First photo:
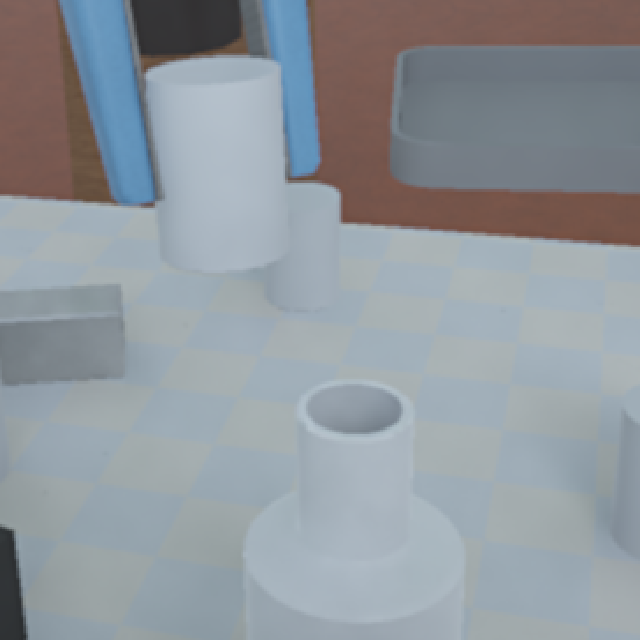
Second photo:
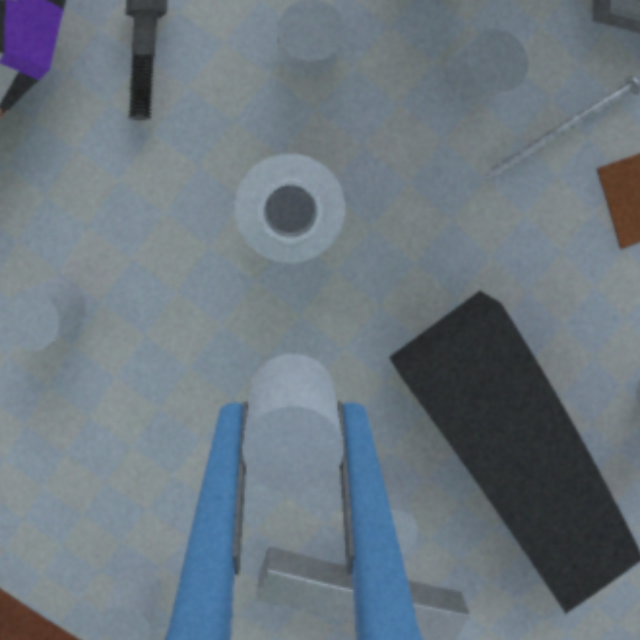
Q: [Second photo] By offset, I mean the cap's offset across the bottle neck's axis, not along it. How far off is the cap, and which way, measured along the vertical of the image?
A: 42.4 mm toward the bottom
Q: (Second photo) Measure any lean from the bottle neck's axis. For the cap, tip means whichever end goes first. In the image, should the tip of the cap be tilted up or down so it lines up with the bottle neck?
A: down
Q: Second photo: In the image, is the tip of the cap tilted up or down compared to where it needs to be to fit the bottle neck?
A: up
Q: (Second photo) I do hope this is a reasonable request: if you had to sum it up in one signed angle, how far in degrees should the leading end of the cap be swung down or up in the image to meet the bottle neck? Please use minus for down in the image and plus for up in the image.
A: -6°
